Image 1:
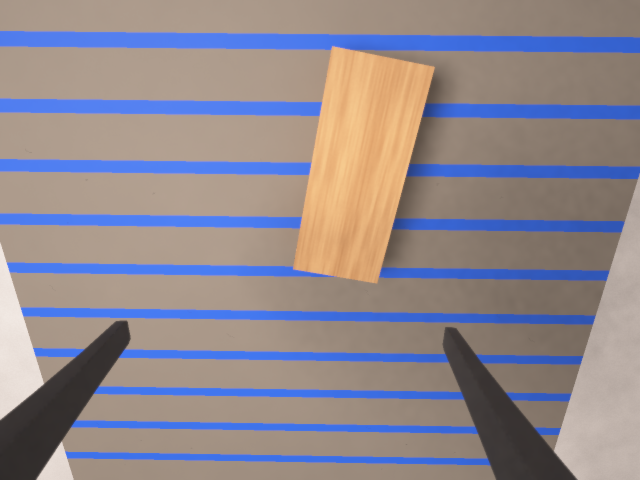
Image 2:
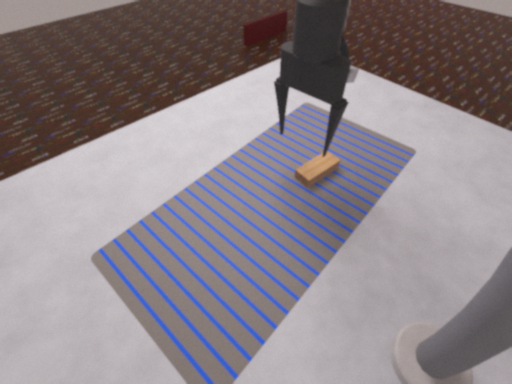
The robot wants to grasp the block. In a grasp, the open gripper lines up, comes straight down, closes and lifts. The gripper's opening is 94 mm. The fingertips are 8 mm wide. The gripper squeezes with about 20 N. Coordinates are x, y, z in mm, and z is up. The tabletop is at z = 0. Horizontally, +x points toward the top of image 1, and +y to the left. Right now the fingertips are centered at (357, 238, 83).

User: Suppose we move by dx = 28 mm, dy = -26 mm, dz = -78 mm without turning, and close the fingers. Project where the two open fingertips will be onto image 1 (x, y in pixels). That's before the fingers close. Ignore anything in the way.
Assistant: (253, 178) and (461, 182)

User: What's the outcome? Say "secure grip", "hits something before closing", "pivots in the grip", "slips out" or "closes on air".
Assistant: secure grip
